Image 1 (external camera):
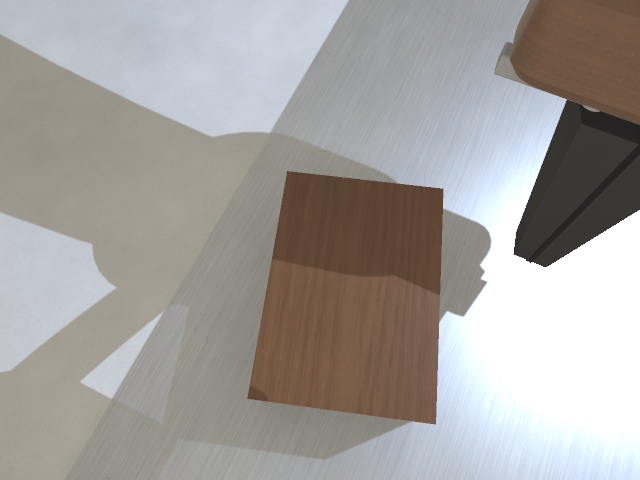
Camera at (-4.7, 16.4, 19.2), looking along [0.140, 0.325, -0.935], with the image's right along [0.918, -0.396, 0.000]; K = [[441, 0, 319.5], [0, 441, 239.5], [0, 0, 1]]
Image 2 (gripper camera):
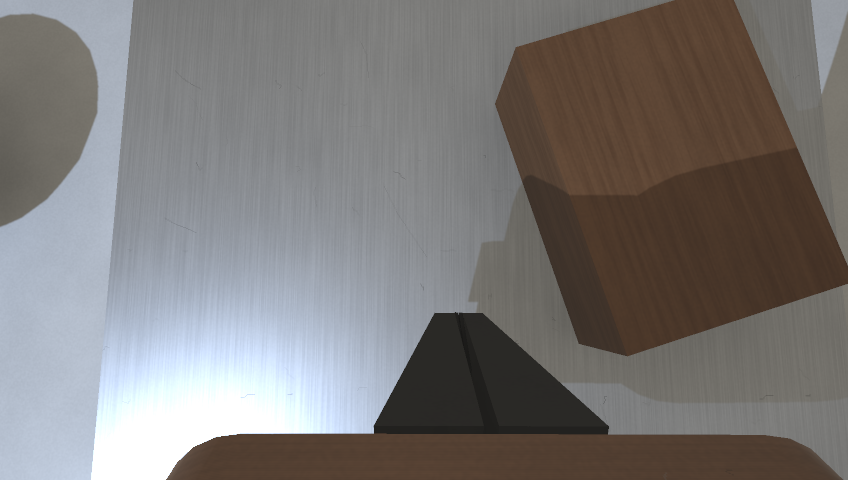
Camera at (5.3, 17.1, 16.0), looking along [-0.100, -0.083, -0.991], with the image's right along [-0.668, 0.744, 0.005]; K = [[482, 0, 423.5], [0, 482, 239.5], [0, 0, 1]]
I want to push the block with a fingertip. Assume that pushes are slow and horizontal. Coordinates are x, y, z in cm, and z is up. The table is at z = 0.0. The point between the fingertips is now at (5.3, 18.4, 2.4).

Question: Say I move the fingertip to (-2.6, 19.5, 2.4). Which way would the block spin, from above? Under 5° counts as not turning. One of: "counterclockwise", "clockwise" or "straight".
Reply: straight

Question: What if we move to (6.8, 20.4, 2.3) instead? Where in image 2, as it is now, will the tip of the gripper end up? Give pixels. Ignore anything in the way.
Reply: (475, 425)

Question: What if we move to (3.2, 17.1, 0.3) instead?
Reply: (464, 254)
